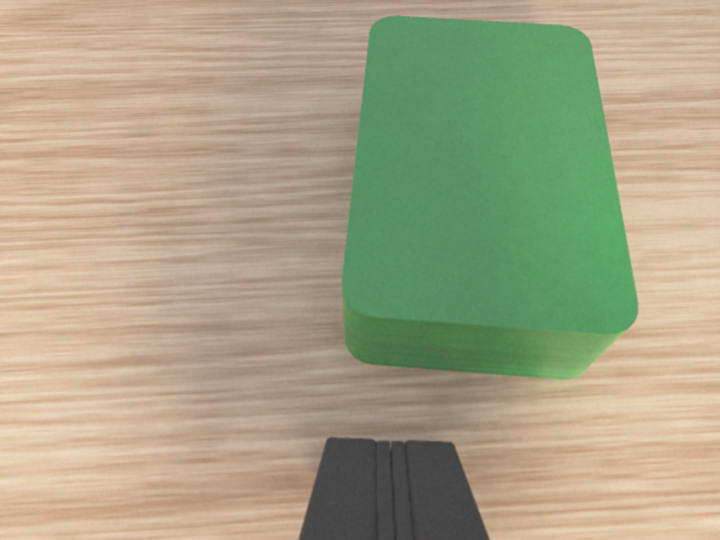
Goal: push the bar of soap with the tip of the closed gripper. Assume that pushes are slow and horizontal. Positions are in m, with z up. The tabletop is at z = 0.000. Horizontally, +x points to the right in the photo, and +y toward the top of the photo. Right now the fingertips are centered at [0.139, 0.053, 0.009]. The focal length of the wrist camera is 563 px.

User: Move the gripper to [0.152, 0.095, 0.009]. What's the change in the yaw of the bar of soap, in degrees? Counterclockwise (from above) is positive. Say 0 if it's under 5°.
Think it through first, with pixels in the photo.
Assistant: The push goes from [388, 485] to [444, 278].
In the photo, it goes mostly up.
The center of mass is at [473, 182]. Projected to the push's height, it's at [470, 192].
The push's line passes through the center of mass.
Pushing up, through the center of mass, slides it with almost no turn.
Answer: 0
